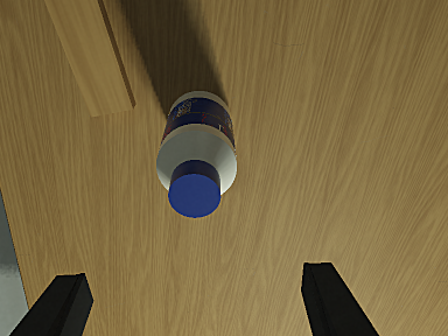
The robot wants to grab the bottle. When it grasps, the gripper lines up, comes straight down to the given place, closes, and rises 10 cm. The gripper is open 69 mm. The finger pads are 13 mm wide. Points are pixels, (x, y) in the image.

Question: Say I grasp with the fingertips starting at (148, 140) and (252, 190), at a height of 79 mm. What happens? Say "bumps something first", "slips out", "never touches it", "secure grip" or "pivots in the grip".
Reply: secure grip
